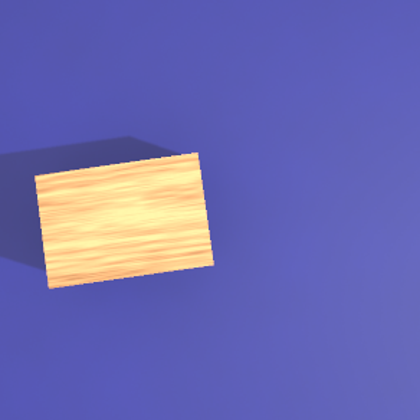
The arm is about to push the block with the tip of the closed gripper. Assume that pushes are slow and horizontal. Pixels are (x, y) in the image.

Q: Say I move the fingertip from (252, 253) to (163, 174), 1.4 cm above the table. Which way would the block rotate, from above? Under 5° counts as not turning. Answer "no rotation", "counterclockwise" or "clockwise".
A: counterclockwise
